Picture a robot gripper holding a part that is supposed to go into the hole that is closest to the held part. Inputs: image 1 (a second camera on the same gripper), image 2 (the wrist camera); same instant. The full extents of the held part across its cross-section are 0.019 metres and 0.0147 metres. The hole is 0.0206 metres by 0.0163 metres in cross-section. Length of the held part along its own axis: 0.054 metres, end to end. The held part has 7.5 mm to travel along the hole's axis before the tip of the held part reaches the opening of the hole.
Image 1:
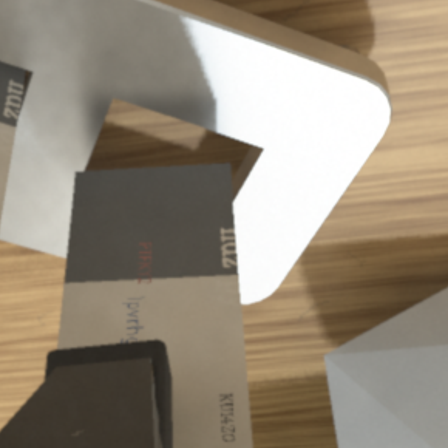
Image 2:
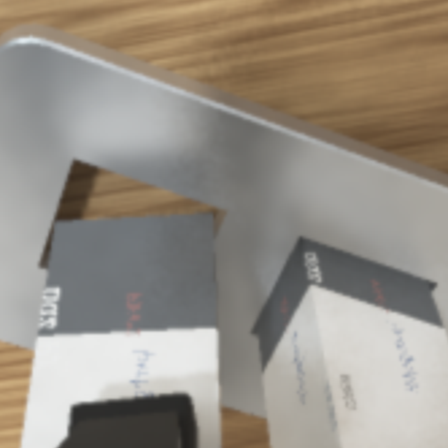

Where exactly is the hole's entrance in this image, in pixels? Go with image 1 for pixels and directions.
(167, 171)
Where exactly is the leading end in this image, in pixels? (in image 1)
(156, 214)
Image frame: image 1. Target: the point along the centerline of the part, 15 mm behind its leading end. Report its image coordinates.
(155, 291)
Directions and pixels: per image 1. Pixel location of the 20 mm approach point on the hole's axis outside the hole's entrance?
(165, 281)
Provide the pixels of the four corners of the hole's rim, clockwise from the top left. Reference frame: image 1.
(113, 98), (265, 148), (214, 235), (74, 193)
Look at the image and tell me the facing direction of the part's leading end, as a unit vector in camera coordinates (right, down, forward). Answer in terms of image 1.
[0.02, -0.74, 0.67]
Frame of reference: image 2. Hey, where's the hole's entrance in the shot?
(130, 239)
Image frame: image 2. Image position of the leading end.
(139, 265)
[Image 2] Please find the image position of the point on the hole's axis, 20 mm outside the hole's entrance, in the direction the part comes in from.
(126, 327)
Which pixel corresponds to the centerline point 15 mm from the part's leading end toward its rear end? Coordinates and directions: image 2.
(135, 344)
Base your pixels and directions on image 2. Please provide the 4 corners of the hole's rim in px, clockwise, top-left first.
(73, 158), (227, 211), (182, 312), (37, 267)
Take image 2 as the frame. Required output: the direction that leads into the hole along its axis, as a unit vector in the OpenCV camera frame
[0.00, -0.68, 0.74]
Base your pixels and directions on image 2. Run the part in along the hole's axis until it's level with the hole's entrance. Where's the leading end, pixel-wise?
(140, 234)
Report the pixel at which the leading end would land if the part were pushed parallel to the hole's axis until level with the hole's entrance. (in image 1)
(157, 175)
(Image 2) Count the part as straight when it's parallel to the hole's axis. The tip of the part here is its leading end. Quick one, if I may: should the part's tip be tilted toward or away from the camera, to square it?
Away
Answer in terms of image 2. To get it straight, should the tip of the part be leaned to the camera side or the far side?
Lean it 5.6° to the far side.
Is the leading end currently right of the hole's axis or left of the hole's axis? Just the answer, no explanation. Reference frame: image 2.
Right
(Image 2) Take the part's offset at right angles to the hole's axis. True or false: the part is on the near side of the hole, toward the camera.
True
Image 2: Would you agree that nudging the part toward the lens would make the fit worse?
Yes
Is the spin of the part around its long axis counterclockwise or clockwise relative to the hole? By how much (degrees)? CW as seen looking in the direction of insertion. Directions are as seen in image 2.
24.5 degrees counterclockwise
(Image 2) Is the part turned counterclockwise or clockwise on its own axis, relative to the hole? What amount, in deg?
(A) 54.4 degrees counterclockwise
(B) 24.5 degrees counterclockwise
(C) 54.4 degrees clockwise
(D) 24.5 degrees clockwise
B
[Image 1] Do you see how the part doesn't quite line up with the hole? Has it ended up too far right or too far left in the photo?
It's ended up too far left.
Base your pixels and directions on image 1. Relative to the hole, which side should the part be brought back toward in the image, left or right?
Right
